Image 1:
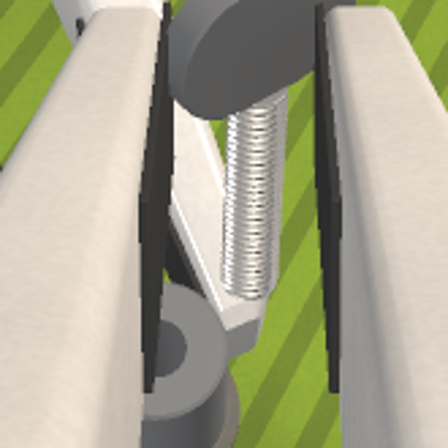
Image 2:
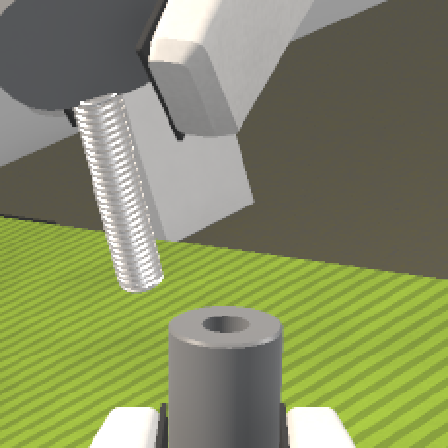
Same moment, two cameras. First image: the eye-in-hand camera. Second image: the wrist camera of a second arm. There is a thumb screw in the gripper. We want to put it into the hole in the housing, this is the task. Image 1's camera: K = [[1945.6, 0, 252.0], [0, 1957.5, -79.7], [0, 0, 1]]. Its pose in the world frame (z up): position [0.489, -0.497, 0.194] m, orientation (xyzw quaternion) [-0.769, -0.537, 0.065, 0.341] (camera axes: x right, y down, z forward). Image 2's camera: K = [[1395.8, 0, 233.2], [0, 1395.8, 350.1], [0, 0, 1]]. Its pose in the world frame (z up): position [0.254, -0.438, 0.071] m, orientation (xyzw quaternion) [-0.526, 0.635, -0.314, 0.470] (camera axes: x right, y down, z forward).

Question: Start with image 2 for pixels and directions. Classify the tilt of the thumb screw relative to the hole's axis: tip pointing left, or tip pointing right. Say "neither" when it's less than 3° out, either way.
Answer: Right
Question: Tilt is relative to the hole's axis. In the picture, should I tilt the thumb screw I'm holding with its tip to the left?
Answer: Yes
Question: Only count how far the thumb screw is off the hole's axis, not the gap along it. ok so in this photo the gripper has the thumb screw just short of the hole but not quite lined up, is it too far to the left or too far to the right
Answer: too far to the left
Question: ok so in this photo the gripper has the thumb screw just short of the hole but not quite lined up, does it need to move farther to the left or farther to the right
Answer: farther to the right
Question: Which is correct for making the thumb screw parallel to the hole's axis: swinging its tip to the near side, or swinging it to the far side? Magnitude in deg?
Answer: 18.3° to the near side
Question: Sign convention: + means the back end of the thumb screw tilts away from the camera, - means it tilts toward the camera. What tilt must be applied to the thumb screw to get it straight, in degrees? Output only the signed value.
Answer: +18.3
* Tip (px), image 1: (249, 280)
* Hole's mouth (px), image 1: (156, 348)
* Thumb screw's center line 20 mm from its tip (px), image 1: (255, 143)
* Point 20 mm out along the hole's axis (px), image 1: (151, 280)
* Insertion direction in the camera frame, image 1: [-0.02, 0.51, 0.86]
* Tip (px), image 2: (141, 279)
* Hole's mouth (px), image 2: (226, 324)
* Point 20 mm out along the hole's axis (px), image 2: (227, 174)
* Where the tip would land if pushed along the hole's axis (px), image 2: (141, 325)
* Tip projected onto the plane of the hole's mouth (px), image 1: (248, 301)
